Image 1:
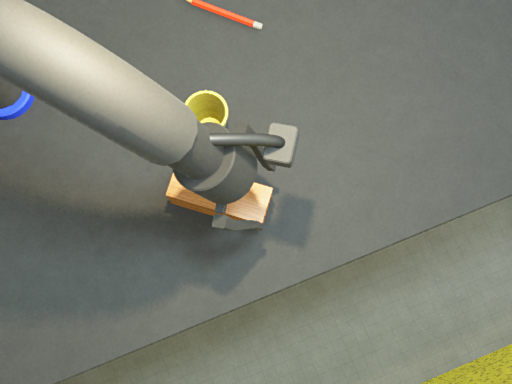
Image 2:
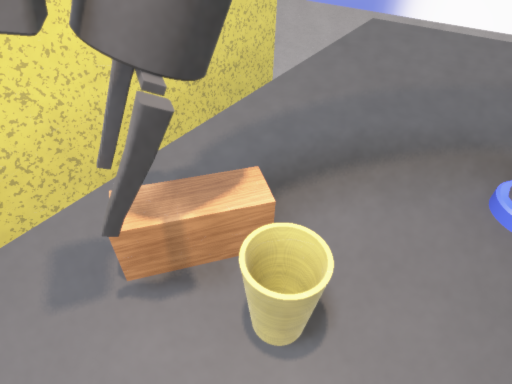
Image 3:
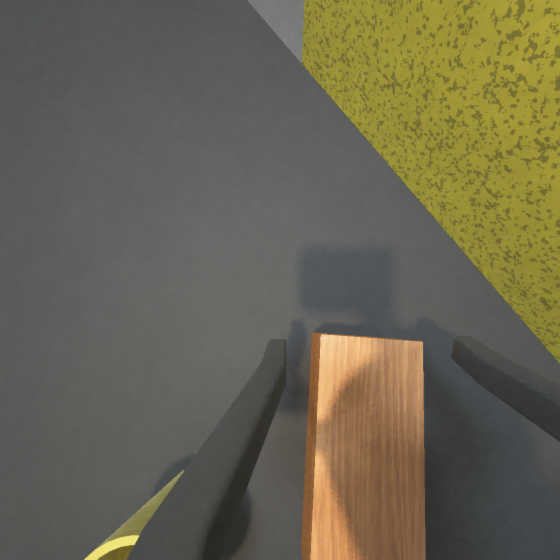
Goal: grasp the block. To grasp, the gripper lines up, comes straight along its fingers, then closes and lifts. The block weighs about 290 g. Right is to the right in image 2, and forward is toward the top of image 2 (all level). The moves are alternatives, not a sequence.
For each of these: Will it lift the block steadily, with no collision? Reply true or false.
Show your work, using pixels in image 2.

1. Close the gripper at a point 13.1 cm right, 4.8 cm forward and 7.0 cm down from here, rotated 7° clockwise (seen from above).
Open fingertips: (258, 193) and (279, 243)
Their height above the table: 1.8 cm
Way in: clear.
The fingers overlap it by 0.4 cm from their tips.
They meet a corner or a slope.
That's too steep for friction to hold.
Answer: false

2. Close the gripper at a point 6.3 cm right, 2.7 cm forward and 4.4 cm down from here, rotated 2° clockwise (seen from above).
Open fingertips: (189, 187) and (206, 241)
Their height above the table: 4.4 cm
Way in: clear.
The fingers overlap it by 2.6 cm from their tips.
Width at the pads: 5.3 cm
Once gripped, the pads press on it head-on.
Weight: about 290 g
Center of mass: (195, 221)
The pads can hold that.
Answer: true

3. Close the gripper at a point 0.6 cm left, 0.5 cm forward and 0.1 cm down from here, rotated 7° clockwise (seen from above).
Open fingertips: (104, 165) and (97, 225)
Their height above the table: 8.7 cm
Way in: clear.
Between the pads: nothing. They close 4.4 cm to the side of it.
Answer: false
